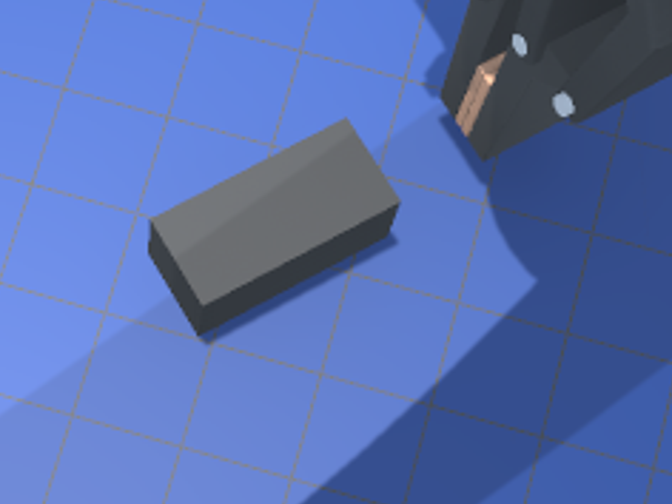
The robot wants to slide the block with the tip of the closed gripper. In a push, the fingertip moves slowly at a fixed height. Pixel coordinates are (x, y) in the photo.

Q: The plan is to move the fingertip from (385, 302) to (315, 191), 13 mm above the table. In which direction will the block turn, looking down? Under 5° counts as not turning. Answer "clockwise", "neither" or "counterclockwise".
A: counterclockwise
